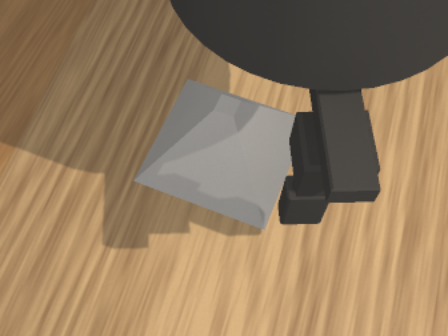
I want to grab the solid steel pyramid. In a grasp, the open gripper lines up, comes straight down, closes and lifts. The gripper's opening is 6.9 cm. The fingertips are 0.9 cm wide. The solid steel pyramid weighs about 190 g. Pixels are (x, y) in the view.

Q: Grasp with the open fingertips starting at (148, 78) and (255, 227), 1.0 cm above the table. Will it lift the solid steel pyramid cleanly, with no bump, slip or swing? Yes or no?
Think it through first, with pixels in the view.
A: Way in: clear.
The fingers overlap it by 1.5 cm from their tips.
They meet a corner or a slope.
That's too steep for friction to hold.
Answer: No
